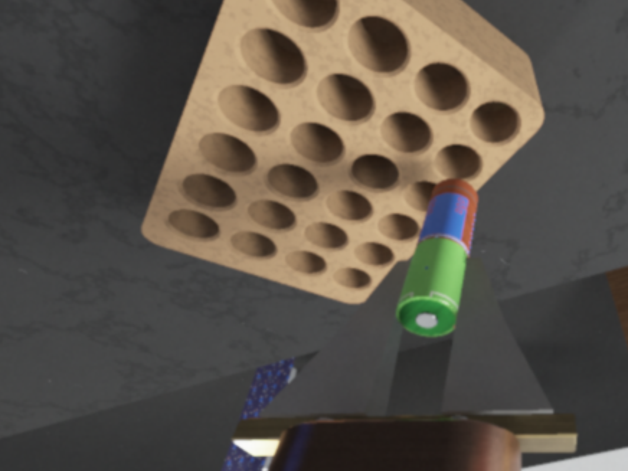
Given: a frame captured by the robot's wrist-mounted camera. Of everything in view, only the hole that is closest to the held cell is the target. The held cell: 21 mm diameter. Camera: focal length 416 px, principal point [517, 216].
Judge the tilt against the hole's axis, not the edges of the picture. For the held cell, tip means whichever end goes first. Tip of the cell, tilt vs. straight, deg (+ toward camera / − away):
-7°

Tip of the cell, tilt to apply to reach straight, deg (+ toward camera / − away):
7°

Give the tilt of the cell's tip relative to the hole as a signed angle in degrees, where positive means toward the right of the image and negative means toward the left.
+7°

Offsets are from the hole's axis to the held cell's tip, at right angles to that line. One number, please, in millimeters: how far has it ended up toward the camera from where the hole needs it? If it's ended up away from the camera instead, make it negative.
-3.7 mm

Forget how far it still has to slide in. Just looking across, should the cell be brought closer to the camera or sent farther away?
closer
